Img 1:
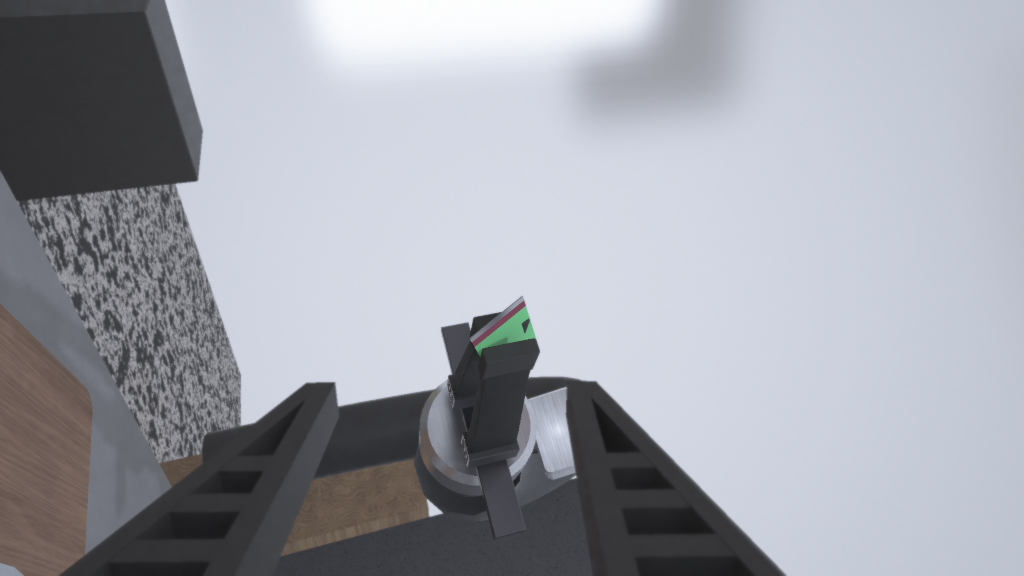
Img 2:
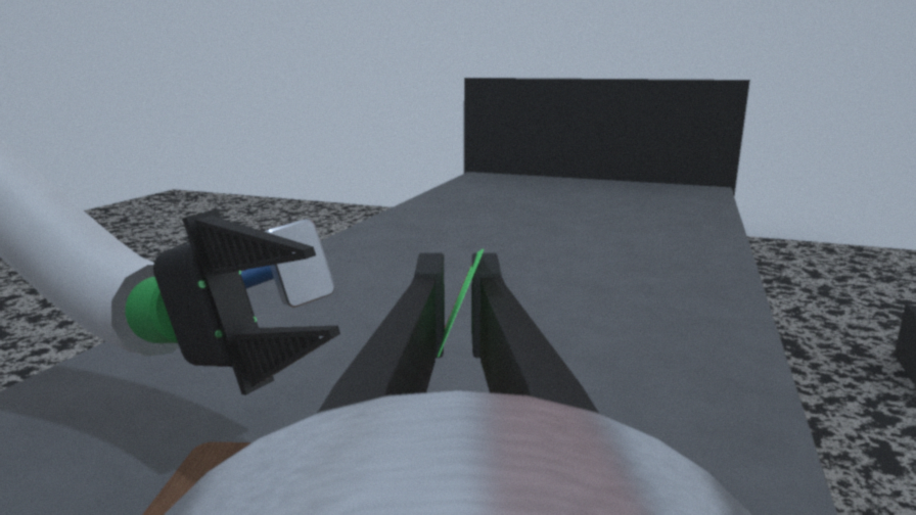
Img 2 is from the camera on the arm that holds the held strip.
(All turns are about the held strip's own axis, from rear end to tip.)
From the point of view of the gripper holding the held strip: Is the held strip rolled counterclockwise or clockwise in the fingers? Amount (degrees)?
clockwise, 23°

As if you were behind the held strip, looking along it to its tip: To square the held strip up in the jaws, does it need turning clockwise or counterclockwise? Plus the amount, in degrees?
counterclockwise, 23°

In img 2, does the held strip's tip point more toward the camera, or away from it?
away

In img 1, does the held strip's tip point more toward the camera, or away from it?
toward
